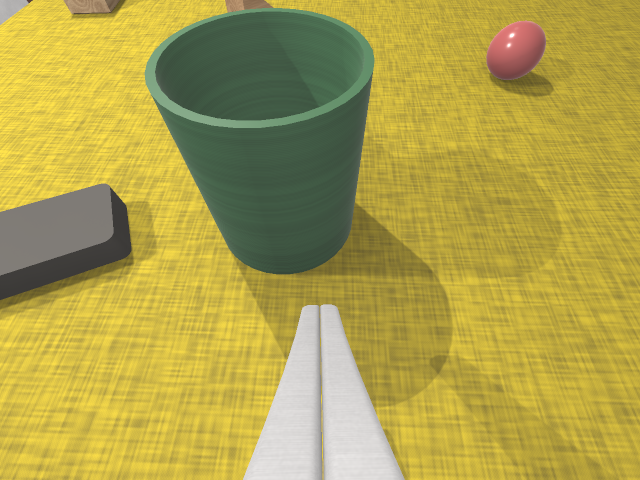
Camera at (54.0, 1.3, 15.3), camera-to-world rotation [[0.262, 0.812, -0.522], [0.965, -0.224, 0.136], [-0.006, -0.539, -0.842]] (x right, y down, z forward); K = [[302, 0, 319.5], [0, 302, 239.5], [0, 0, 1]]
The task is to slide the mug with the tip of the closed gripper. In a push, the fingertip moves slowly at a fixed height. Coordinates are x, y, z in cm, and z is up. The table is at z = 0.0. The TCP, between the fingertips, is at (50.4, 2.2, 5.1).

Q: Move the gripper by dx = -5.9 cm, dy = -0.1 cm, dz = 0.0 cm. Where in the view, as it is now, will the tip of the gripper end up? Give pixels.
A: (284, 188)

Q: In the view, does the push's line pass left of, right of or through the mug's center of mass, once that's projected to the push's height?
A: Through it

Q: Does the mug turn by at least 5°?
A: No.
